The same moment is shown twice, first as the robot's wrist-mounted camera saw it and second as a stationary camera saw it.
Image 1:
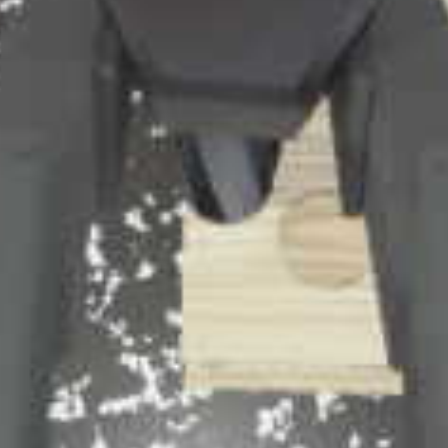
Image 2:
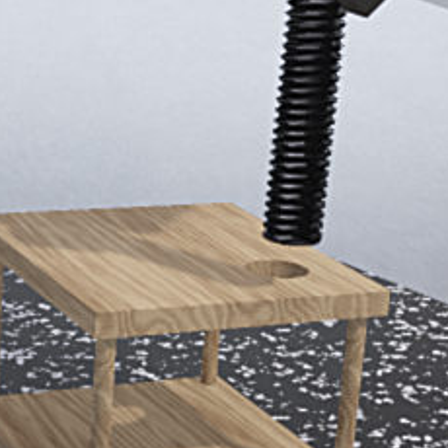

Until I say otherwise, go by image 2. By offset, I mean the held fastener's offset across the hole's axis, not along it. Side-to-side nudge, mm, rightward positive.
-2.9 mm
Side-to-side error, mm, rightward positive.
2.9 mm
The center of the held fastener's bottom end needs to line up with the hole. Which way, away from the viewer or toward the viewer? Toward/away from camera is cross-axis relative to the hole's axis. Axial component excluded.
away
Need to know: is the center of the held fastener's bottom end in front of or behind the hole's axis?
in front
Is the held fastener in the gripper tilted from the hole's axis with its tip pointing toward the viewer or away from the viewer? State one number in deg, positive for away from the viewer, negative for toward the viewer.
0
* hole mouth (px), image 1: x=327, y=239
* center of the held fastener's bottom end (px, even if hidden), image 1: x=225, y=178
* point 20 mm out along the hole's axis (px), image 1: x=338, y=215
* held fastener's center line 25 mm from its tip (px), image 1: x=227, y=143
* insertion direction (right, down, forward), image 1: [0.01, 0.37, 0.93]
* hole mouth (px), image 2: x=277, y=268
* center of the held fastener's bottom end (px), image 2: x=291, y=239
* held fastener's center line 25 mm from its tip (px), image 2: x=302, y=143
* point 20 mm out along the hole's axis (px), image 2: x=283, y=196
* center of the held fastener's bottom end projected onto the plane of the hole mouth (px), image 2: x=286, y=289
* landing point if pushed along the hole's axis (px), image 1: x=224, y=196
